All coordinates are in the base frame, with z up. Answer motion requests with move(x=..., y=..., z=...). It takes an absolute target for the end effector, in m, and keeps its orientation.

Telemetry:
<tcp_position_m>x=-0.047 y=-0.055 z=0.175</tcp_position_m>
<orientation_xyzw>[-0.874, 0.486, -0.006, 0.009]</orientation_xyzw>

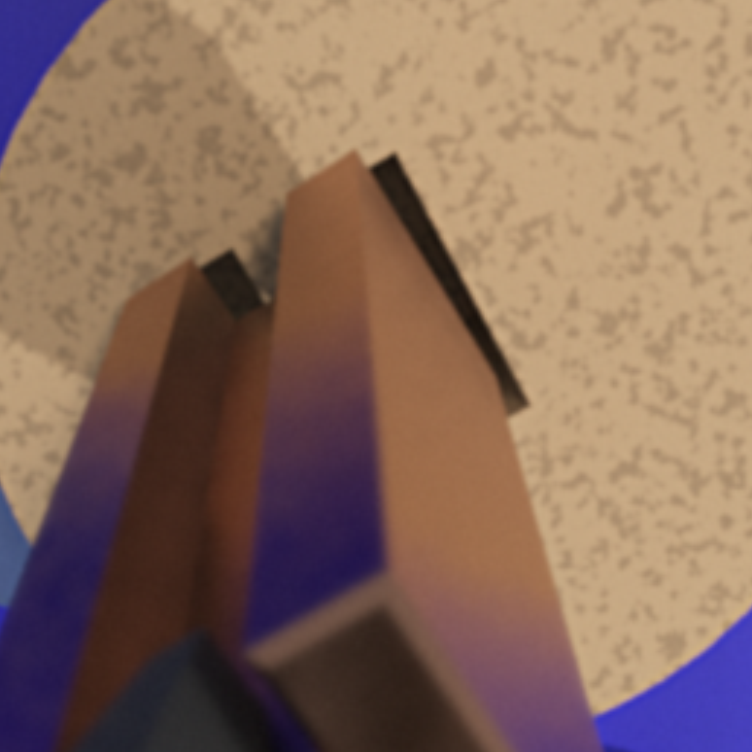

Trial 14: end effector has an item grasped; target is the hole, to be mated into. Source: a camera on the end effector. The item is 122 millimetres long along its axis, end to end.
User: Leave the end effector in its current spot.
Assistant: move(x=-0.047, y=-0.055, z=0.175)
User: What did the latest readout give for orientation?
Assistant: [-0.874, 0.486, -0.006, 0.009]
